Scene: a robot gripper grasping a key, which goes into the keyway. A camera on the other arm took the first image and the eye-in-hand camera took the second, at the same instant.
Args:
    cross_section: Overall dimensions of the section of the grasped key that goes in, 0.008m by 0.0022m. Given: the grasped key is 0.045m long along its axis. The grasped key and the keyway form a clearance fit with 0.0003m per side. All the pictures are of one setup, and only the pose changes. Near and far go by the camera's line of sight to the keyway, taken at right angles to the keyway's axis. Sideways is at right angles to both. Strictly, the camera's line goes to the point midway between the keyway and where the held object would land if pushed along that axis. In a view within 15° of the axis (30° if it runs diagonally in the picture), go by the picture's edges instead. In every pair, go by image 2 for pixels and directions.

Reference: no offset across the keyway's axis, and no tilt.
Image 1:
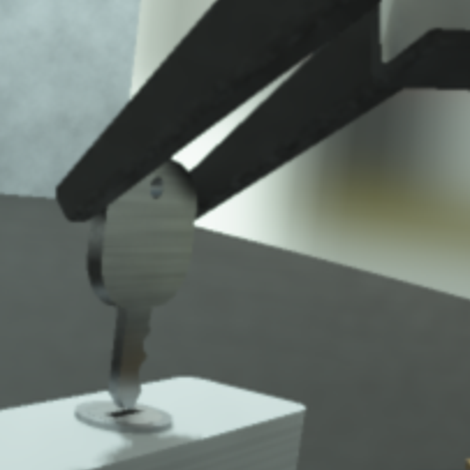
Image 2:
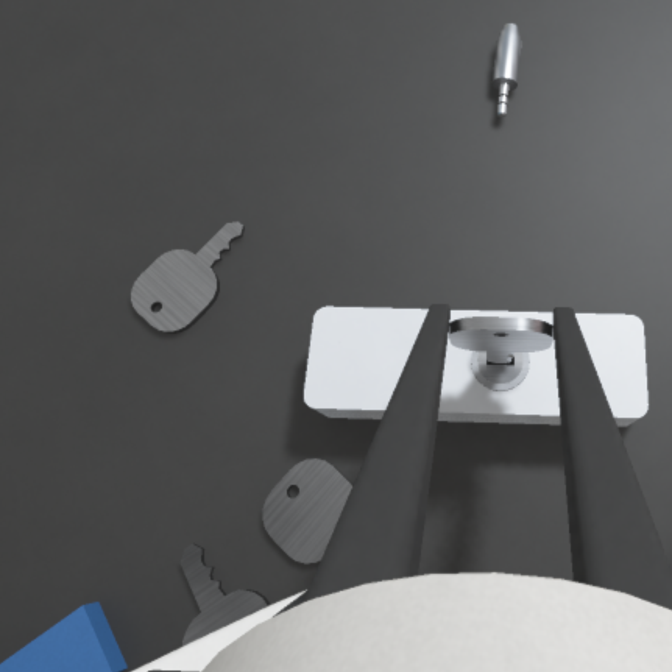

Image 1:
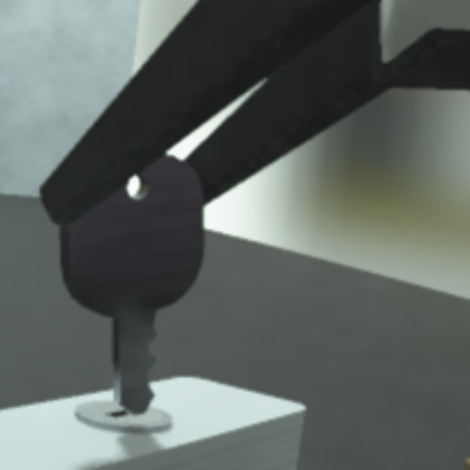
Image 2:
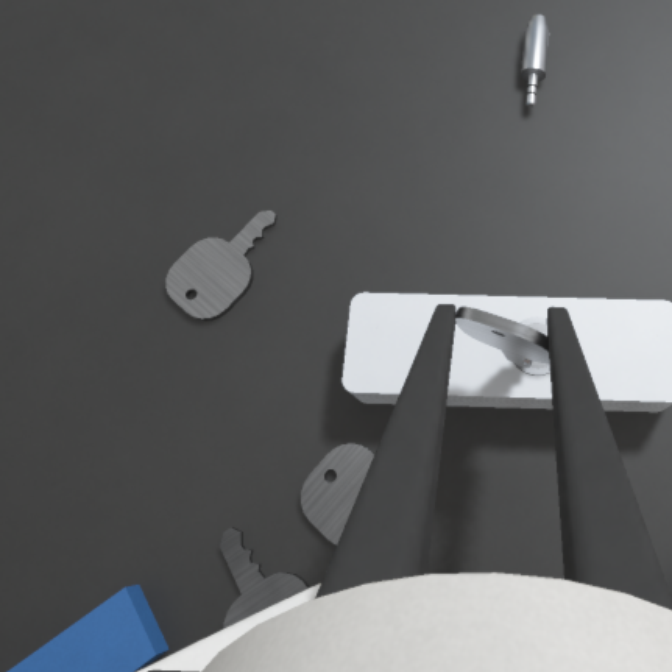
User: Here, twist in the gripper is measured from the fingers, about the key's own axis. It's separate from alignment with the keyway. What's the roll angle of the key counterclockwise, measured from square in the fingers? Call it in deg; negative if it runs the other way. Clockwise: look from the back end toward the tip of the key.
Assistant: -20

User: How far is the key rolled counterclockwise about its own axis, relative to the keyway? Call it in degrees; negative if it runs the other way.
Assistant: -19

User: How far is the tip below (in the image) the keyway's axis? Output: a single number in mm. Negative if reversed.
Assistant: 6

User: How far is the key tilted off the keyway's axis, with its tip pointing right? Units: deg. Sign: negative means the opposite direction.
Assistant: 10
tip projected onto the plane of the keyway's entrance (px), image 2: (522, 364)

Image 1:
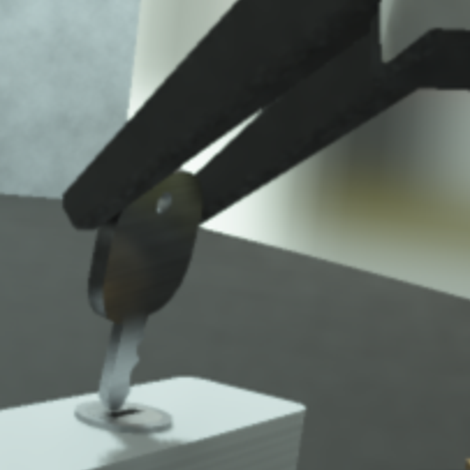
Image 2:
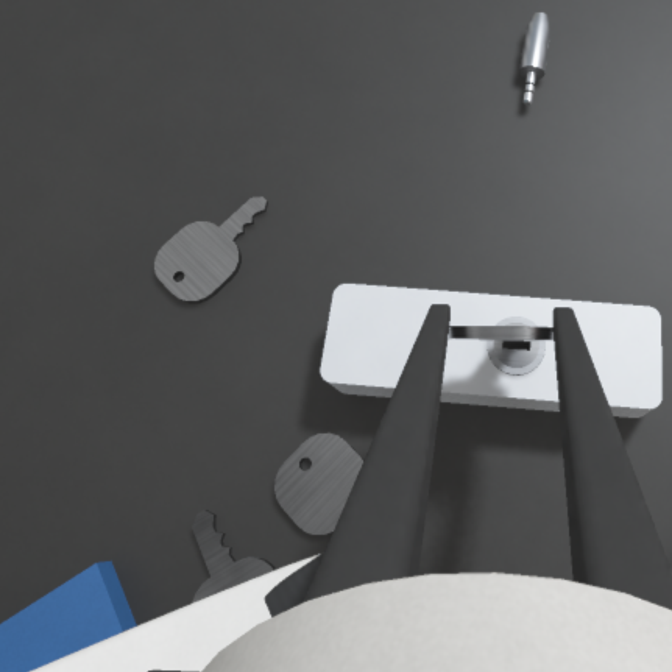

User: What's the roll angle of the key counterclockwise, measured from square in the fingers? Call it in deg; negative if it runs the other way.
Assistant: 1

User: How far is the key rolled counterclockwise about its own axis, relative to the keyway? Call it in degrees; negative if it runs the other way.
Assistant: 3

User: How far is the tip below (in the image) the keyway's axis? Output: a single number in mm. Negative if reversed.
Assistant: -3

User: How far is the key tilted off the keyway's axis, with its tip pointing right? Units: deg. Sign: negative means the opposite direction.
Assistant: 8
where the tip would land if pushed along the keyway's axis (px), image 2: (516, 336)

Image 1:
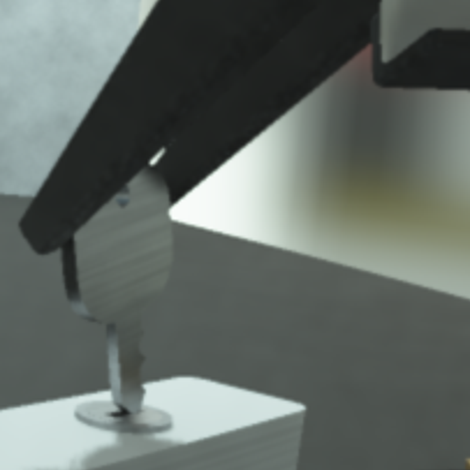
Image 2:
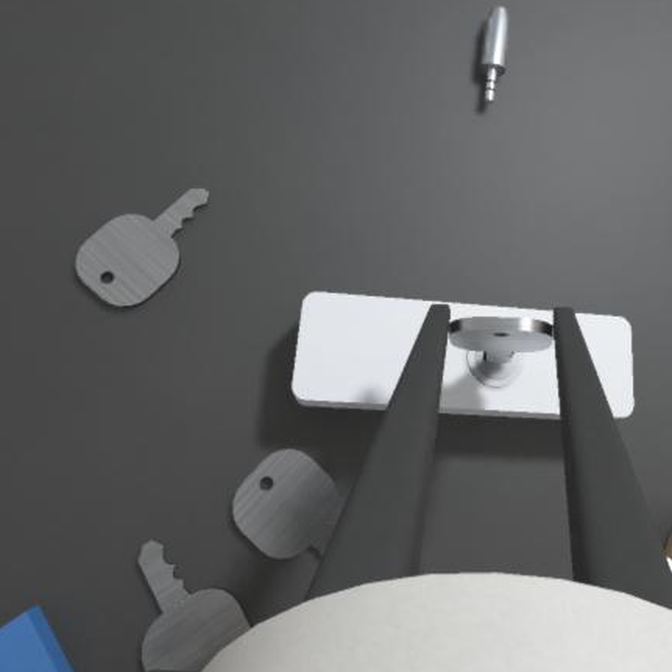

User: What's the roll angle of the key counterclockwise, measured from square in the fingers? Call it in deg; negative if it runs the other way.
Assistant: 0

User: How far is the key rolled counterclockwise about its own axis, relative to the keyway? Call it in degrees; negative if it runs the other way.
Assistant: 0

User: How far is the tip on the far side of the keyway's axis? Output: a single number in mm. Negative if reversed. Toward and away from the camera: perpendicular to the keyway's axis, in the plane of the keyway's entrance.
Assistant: 0

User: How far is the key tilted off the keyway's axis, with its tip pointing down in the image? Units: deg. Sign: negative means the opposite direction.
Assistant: 10
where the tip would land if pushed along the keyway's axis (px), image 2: (500, 359)

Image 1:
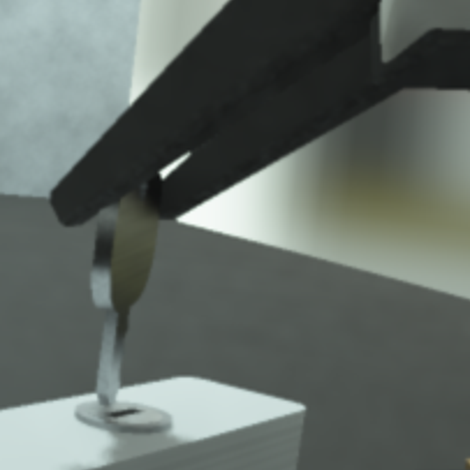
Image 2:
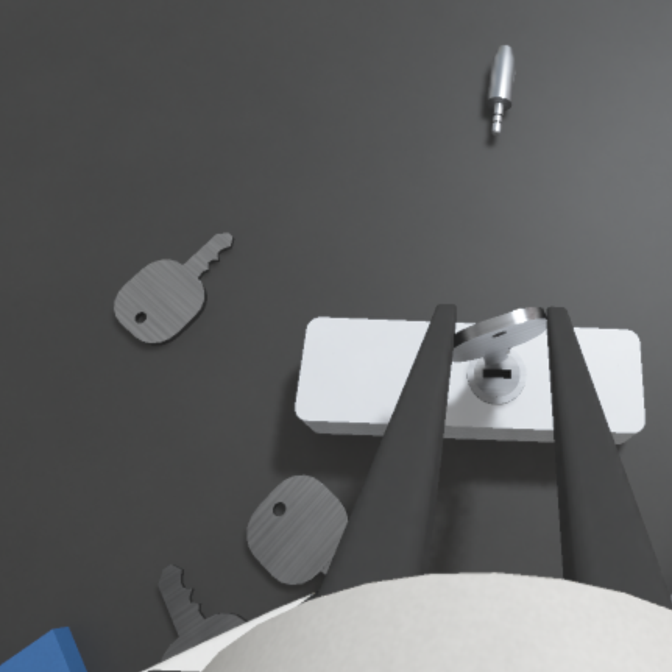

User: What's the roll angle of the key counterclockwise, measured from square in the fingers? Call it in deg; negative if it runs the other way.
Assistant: 20

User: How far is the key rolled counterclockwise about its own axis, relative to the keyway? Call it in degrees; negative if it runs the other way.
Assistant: 20

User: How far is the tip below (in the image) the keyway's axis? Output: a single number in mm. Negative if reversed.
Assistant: -4

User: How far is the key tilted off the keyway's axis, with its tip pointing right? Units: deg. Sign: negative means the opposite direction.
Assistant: 3
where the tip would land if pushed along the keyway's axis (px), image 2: (497, 360)
